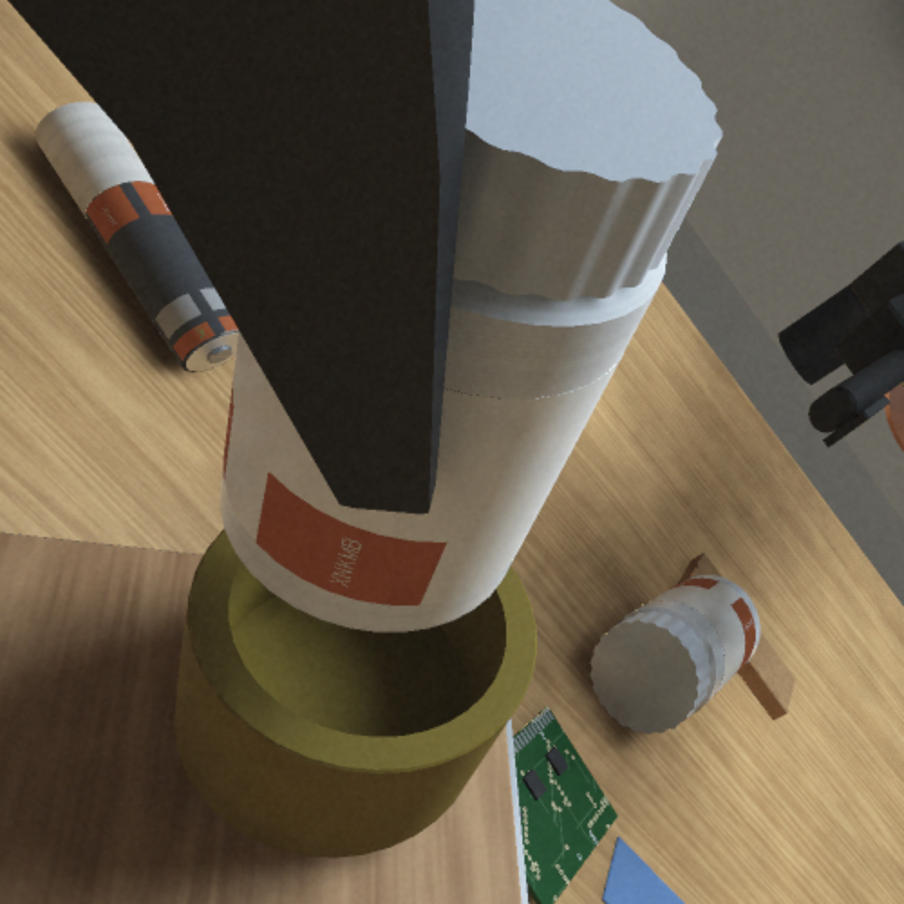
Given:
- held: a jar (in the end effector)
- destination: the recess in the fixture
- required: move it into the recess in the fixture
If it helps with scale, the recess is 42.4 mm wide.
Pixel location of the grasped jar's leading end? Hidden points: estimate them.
[374, 517]
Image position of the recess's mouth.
[376, 612]
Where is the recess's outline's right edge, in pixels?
[504, 653]
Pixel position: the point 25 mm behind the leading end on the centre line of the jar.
[415, 389]
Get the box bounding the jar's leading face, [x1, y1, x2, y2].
[235, 422, 497, 626]
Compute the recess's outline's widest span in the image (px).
281
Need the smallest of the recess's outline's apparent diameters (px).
225
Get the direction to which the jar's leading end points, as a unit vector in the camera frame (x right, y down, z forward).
[-0.40, 0.58, 0.71]
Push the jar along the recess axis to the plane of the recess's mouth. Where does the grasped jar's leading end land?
[344, 605]
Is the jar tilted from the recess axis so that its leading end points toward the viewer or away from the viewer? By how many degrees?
1.4 degrees away
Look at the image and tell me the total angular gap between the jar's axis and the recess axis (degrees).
1.5
